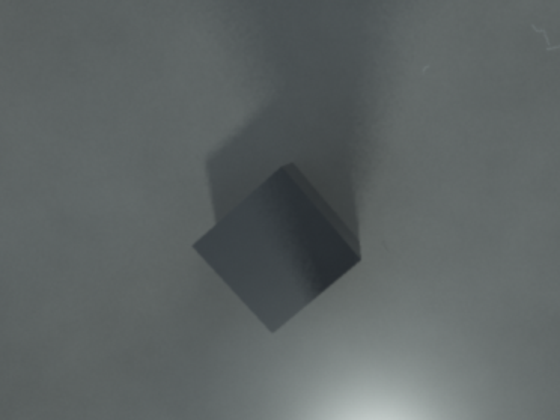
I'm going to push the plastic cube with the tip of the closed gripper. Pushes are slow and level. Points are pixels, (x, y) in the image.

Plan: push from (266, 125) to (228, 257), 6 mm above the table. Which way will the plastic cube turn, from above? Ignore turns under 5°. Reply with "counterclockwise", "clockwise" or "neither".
counterclockwise
